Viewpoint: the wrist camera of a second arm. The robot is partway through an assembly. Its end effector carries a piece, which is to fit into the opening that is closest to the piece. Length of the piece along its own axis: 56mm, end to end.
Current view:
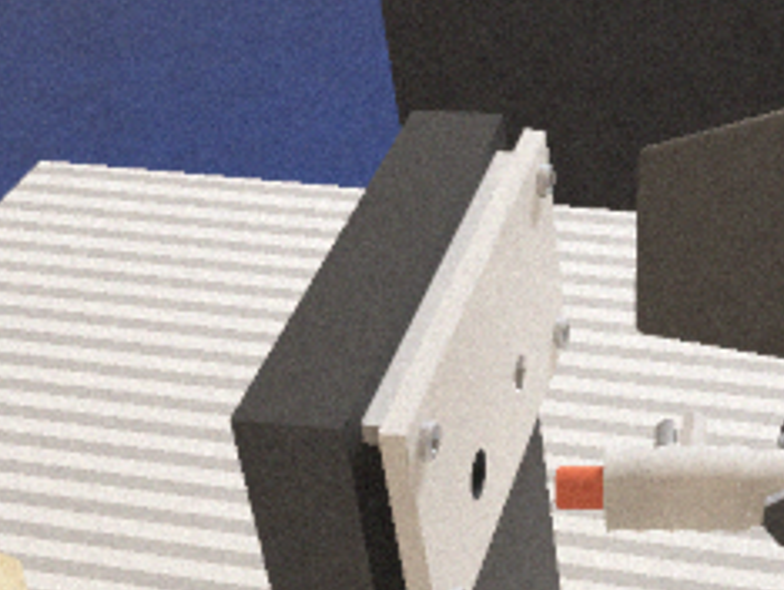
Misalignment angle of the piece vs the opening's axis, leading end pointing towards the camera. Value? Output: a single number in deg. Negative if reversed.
5.3

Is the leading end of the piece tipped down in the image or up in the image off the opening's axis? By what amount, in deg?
down, 5.0 degrees

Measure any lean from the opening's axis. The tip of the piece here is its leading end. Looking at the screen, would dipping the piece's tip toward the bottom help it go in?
No
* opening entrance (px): (478, 474)
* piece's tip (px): (557, 488)
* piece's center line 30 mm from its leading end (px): (776, 488)
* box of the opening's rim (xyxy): [471, 450, 485, 498]
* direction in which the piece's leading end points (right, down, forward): [-1.00, 0.01, 0.08]
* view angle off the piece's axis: 81.9 degrees

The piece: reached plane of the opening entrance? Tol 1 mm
no
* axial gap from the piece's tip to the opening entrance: 11.6 mm
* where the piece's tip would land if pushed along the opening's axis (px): (475, 480)
